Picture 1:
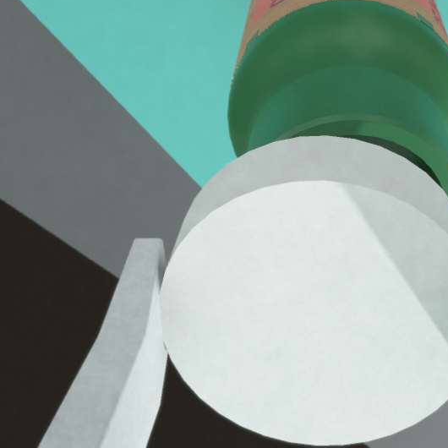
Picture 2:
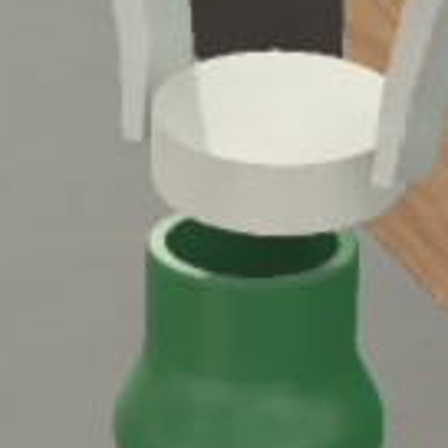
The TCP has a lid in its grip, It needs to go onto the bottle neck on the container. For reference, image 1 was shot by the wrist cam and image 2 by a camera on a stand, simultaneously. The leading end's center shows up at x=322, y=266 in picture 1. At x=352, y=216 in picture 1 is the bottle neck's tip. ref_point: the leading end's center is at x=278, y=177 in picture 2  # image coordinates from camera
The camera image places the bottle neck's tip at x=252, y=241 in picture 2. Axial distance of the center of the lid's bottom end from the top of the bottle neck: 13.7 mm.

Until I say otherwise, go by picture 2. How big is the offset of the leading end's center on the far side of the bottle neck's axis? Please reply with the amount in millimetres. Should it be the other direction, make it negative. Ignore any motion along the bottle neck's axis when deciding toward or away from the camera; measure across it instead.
-2.4

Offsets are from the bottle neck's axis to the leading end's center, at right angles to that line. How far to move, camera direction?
2.4 mm away from the camera.

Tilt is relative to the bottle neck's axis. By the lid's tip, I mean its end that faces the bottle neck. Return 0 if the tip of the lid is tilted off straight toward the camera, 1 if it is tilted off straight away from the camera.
1

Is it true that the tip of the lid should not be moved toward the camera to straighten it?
No
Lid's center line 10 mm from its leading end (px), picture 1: x=320, y=306
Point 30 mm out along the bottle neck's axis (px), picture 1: x=359, y=344
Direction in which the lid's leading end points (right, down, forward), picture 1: [0.06, -0.41, 0.91]
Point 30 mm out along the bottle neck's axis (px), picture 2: x=255, y=85
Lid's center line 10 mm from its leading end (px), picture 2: x=279, y=126
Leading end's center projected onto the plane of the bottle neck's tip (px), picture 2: x=277, y=247
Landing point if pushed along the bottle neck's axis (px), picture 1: x=322, y=215

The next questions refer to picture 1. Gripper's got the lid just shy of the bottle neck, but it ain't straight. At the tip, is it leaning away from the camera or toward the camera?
Away

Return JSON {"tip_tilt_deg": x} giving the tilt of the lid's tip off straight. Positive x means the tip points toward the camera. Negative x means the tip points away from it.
{"tip_tilt_deg": -4.5}

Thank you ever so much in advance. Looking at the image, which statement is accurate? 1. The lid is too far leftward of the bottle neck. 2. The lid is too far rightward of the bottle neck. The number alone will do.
1

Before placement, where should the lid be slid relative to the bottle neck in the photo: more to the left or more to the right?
It should be slid more to the right.
